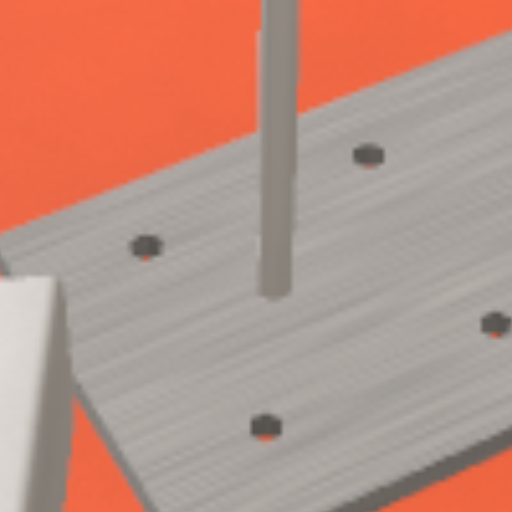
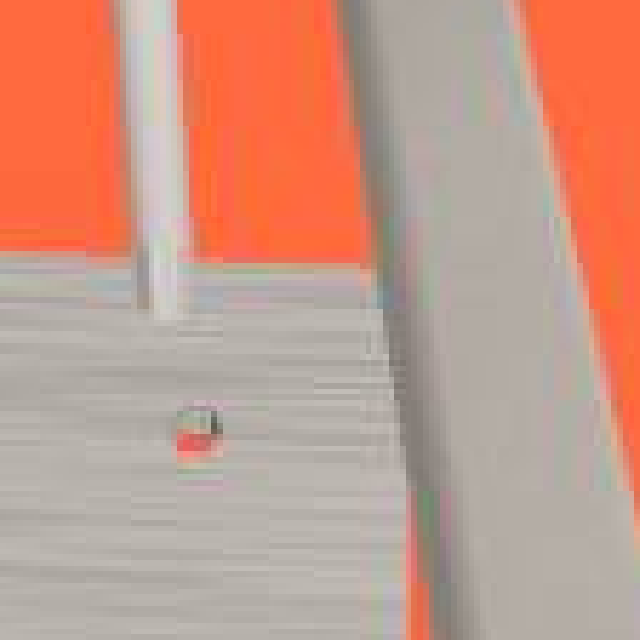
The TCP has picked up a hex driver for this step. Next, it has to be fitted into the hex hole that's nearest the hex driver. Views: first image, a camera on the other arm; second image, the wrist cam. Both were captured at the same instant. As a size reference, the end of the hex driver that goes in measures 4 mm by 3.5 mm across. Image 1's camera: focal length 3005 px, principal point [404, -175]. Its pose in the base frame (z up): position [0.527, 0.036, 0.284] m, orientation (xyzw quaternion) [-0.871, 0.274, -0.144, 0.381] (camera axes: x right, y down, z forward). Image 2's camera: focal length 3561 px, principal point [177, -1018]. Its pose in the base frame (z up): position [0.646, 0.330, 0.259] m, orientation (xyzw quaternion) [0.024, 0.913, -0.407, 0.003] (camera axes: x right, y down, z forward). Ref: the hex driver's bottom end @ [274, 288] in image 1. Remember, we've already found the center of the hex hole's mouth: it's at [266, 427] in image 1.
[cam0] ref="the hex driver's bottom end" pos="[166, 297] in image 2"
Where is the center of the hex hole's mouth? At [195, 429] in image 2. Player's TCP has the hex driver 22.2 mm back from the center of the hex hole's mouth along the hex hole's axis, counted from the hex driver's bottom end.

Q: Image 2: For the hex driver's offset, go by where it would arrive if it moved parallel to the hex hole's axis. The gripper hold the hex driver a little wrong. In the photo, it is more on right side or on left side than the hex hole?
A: Left side

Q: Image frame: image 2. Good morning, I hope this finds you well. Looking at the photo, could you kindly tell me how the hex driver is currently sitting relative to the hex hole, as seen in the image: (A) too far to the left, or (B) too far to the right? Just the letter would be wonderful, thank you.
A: A

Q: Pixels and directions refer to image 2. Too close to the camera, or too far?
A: Too close.

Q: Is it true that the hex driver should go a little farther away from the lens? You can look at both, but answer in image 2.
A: Yes

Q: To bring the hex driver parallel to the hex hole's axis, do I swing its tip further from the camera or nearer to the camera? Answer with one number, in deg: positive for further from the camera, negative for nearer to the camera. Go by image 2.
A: -1
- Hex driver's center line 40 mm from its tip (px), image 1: [279, 28]
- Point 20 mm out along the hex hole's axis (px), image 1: [268, 315]
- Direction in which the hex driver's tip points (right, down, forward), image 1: [-0.04, 0.75, 0.66]
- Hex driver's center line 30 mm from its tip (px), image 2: [149, 67]
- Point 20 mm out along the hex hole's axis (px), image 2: [188, 294]
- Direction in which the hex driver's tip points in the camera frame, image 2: [0.03, 0.73, 0.68]
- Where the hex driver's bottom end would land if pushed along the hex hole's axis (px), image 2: [174, 447]
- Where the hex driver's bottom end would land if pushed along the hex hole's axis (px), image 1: [271, 413]
